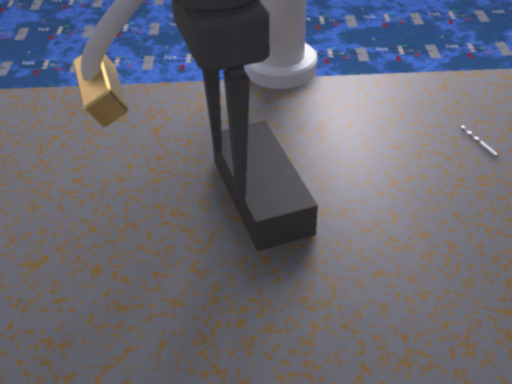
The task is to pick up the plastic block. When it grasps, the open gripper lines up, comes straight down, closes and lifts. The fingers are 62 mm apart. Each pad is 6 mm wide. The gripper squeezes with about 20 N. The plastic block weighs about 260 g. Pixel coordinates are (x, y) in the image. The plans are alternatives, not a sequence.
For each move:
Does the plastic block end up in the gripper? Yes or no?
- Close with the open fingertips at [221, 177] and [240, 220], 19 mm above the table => No
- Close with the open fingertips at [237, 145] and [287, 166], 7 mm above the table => No
